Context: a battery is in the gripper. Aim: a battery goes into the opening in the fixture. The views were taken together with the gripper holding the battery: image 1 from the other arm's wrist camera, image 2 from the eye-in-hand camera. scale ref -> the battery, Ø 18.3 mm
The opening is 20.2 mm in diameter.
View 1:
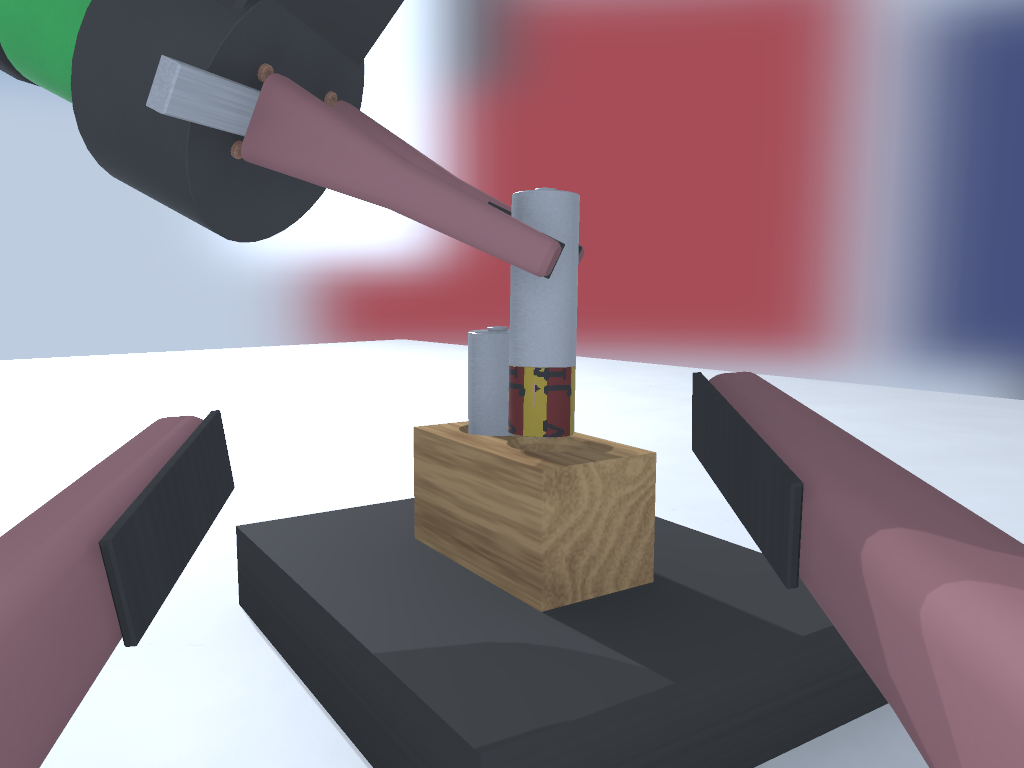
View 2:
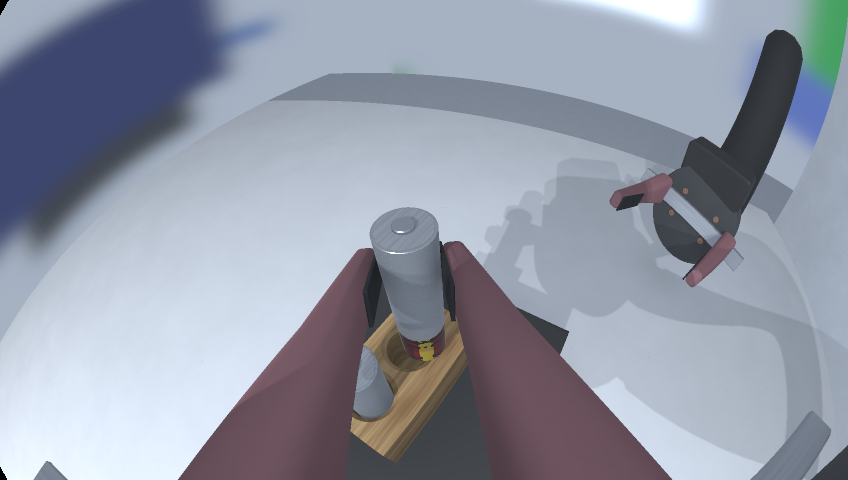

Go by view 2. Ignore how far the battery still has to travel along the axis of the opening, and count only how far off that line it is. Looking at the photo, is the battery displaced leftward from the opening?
No
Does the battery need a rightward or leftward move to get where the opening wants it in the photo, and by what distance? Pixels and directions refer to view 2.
Leftward, 7.2 mm
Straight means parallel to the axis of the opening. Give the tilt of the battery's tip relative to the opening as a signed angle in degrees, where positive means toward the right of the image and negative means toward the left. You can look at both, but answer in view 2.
+2°
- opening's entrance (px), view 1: (549, 443)
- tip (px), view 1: (541, 433)
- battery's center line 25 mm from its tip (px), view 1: (542, 342)
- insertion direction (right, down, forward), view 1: [0.00, 0.99, 0.12]
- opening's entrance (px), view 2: (408, 346)
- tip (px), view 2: (424, 341)
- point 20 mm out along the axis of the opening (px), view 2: (403, 324)
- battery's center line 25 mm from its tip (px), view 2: (418, 310)
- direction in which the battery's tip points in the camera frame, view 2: [0.07, 0.72, 0.69]
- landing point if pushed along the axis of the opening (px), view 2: (424, 346)
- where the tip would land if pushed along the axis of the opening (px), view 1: (540, 448)
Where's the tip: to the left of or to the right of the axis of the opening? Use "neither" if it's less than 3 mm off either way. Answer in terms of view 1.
neither
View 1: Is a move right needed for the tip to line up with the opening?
yes
